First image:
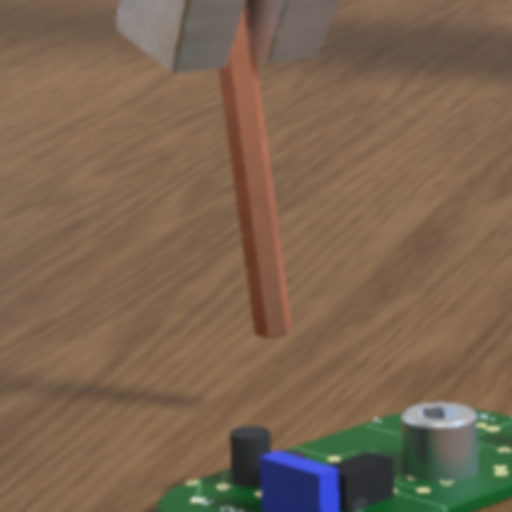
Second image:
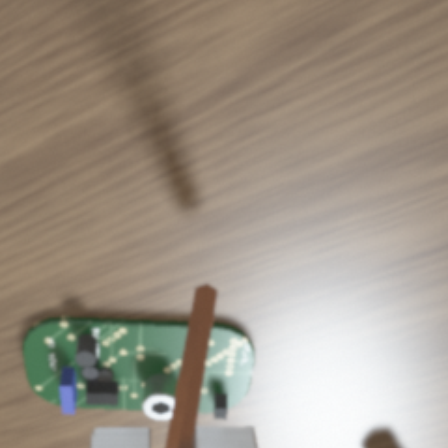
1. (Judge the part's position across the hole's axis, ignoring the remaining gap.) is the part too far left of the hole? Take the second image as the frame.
no
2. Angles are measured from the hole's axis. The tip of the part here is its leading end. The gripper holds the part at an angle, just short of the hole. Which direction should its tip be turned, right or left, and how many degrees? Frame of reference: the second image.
Left, 6.9 degrees
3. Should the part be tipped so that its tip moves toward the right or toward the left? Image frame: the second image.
Its tip should move toward the left.
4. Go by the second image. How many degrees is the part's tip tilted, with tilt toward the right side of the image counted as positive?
6.9°
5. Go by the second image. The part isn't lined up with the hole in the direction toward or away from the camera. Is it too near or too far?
Too near
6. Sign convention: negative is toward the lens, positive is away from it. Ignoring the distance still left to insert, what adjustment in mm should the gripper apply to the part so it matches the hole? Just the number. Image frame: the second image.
37.6
